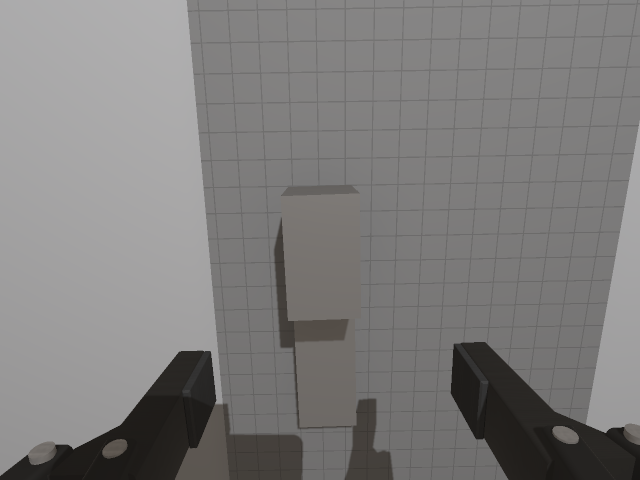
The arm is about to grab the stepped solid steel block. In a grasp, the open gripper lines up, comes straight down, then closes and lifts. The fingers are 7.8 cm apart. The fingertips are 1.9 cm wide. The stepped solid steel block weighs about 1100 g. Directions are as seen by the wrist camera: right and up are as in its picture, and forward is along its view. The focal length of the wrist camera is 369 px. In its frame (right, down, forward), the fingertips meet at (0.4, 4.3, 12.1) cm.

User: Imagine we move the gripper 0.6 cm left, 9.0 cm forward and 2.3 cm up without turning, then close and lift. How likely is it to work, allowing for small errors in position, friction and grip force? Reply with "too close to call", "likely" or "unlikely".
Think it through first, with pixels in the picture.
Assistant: Open fingertips: (249, 278) and (385, 274)
Their height above the table: 1.3 cm
Way in: clear.
The fingers overlap it by 3.2 cm from their tips.
Width at the pads: 3.6 cm
Once gripped, the pads press on it head-on.
Weight: about 1100 g
Center of mass: (323, 281), 0.1 cm horizontally from the middle of where it's gripped
The pads can hold that.
Answer: likely
